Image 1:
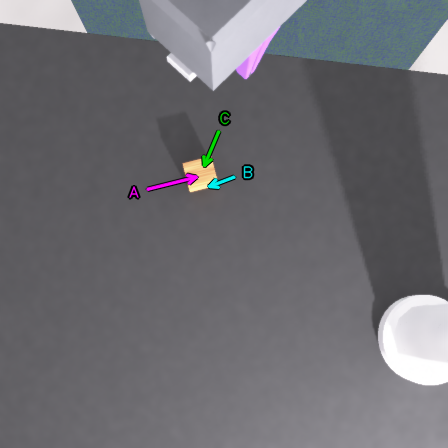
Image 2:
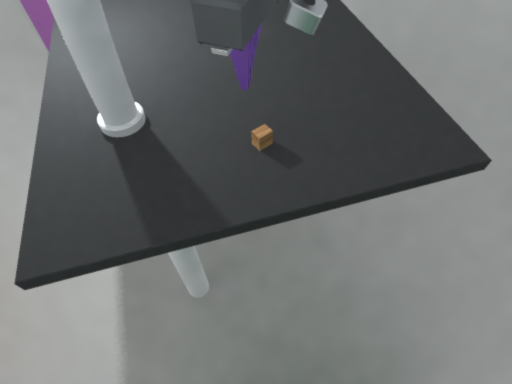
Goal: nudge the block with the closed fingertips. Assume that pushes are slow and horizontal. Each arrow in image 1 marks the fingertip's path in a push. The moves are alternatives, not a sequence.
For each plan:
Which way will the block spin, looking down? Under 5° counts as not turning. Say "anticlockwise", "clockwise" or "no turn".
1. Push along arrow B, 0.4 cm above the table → clockwise
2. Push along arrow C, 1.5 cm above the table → clockwise
